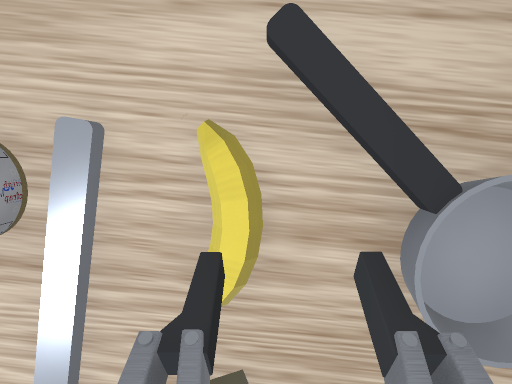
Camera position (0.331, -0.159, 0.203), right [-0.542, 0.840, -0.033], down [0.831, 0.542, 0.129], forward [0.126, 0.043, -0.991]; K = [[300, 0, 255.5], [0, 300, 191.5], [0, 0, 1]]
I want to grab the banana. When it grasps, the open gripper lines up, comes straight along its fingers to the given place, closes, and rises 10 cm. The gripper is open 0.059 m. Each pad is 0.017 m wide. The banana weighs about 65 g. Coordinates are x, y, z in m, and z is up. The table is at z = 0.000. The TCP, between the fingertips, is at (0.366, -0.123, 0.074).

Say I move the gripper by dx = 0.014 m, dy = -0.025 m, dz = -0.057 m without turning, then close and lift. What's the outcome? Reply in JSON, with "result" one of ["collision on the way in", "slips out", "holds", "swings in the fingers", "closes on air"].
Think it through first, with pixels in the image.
Open fingertips: (191, 229) and (284, 228)
Their height above the table: 0.017 m
Way in: clear.
The fingers overlap it by 0.018 m from their tips.
Width at the pads: 0.032 m
Once gripped, the pads press on it about 15° from head-on.
Weight: about 65 g
Center of mass: (228, 223)
The pads can hold that.
Answer: {"result": "holds"}

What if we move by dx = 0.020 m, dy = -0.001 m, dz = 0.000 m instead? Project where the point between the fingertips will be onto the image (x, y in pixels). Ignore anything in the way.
(263, 299)

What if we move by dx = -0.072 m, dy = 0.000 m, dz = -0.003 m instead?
(382, 127)

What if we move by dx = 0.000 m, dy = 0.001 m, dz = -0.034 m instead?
(285, 243)
